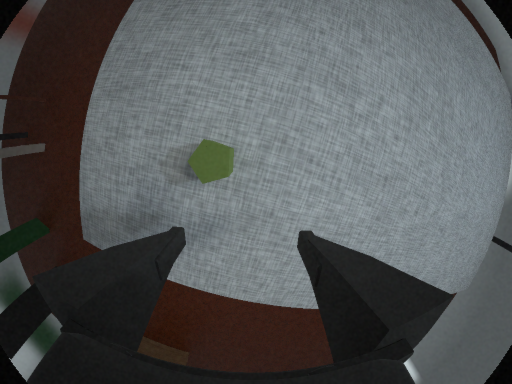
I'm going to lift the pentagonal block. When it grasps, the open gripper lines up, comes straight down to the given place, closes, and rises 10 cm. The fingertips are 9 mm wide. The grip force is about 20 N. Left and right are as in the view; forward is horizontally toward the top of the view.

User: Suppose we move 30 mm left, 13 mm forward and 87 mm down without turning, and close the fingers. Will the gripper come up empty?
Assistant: Yes

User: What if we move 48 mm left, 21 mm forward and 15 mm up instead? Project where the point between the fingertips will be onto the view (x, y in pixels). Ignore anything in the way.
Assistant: (141, 211)

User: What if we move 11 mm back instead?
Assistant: (241, 255)

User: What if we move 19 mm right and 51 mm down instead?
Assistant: (267, 209)

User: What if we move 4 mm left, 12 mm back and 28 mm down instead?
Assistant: (238, 235)

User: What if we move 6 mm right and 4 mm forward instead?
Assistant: (250, 233)

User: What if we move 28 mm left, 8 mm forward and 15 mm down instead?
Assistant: (196, 215)

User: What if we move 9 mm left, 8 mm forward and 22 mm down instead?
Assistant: (228, 212)

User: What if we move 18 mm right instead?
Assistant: (272, 239)
